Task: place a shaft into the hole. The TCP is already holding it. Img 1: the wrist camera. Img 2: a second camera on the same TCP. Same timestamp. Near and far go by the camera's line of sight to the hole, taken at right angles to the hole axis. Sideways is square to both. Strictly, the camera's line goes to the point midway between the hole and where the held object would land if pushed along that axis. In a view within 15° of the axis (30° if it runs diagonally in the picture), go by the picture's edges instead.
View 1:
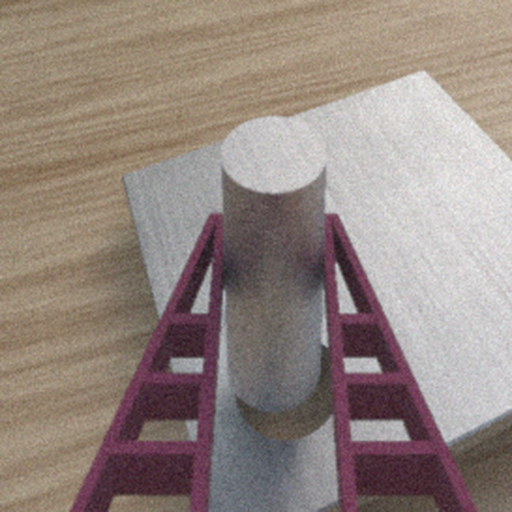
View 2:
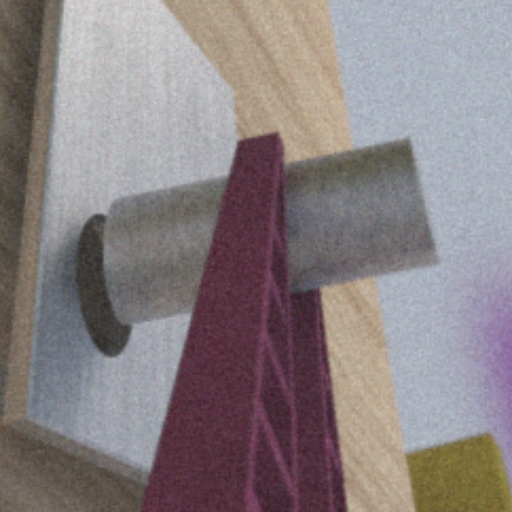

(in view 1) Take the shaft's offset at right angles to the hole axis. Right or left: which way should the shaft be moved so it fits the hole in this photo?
right
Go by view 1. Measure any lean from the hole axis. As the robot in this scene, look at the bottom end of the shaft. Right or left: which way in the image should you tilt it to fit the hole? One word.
right
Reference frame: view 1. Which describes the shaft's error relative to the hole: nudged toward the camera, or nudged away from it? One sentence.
It's nudged away from the camera.
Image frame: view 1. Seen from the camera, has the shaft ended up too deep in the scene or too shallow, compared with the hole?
Too deep
